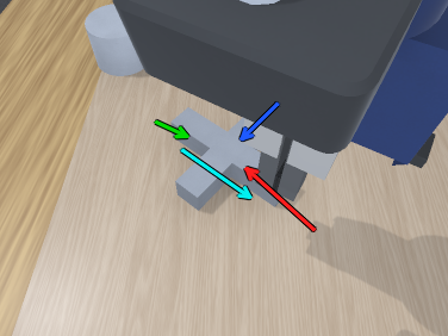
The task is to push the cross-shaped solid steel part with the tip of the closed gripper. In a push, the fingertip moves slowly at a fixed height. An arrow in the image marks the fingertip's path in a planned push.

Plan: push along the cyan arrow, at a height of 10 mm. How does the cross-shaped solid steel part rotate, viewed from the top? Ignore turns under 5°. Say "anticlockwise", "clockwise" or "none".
anticlockwise
